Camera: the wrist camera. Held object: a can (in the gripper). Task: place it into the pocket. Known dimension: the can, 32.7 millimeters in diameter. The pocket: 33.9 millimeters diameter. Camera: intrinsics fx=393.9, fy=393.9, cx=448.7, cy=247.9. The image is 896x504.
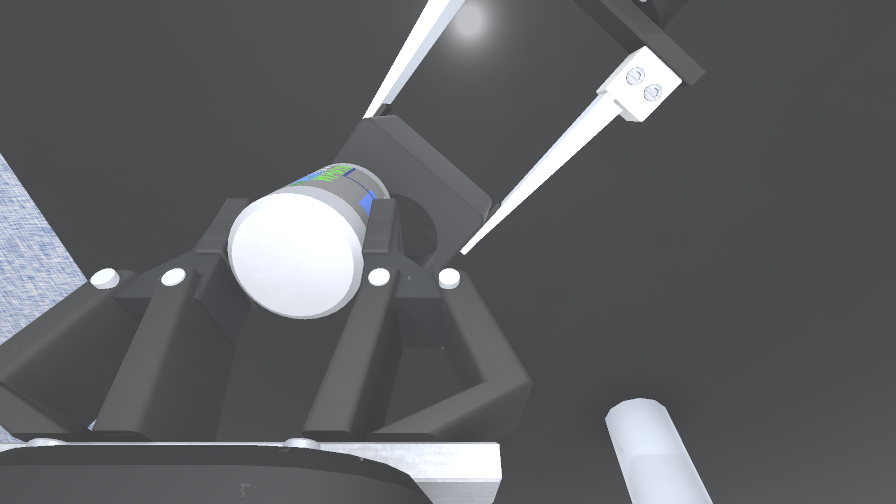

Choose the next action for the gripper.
Swing the can's rear end 11° left, pivoting on its leading end. Shift the can 15.3 mm right and 12.2 mm down in the image. Then guide it straight in.
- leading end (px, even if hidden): [348, 207]
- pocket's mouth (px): [394, 237]
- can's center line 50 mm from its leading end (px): [300, 256]
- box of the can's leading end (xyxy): [309, 168, 387, 244]
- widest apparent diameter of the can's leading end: 80 px
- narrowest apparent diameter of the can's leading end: 73 px
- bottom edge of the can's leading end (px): [351, 244]
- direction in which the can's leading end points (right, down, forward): [0.00, -0.34, 0.94]
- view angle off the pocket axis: 27°
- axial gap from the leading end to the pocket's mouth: 5.1 mm
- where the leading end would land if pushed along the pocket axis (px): [354, 204]
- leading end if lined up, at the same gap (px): [389, 241]
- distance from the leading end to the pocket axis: 19.6 mm
